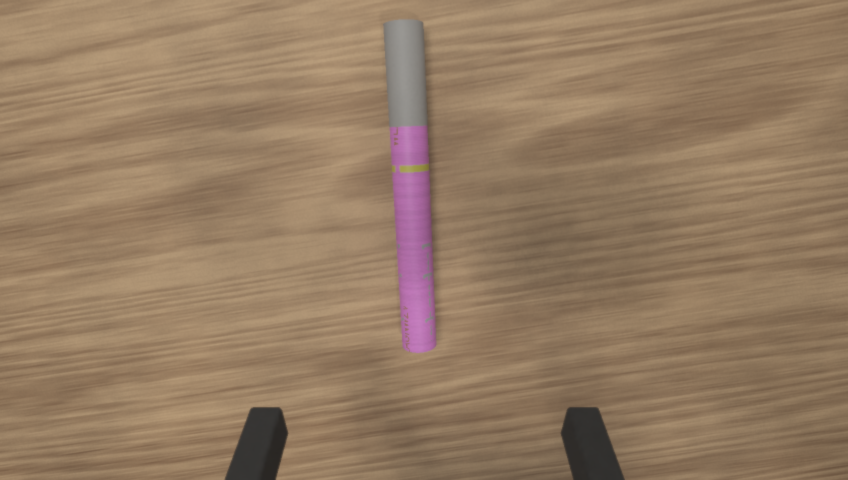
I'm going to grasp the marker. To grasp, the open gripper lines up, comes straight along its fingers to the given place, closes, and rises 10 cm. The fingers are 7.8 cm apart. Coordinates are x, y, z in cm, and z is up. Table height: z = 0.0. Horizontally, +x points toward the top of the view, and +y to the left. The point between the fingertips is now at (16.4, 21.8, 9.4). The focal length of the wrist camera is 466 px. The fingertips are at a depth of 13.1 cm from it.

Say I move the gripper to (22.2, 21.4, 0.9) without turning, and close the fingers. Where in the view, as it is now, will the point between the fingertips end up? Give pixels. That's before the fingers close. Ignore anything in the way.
(433, 182)

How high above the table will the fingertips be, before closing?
0.9 cm

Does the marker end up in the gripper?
Yes.

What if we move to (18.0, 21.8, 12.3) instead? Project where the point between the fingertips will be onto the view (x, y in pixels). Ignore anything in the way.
(426, 436)

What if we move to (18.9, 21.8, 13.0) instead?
(424, 417)
